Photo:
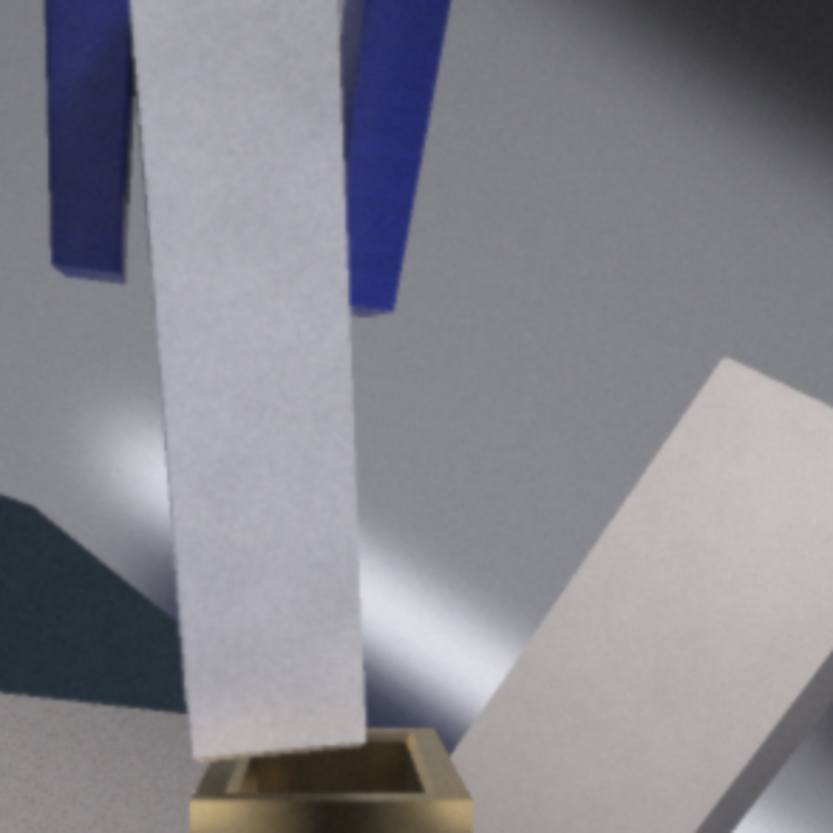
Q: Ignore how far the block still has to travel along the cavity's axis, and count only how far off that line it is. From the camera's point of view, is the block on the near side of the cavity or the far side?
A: The far side.

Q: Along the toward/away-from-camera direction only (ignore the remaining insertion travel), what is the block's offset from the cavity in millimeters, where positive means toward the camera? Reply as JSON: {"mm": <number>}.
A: {"mm": -5.2}

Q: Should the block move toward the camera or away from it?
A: toward

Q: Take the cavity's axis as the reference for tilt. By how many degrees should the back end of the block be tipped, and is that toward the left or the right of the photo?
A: 3°, toward the right.

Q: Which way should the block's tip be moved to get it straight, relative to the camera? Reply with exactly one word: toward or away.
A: toward

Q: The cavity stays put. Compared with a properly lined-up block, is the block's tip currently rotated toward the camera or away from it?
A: The tip is rotated 5° away from the camera.

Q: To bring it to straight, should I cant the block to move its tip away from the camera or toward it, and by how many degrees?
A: Tip toward the camera, 5°

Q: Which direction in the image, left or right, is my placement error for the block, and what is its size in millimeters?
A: Left, 7.5 mm
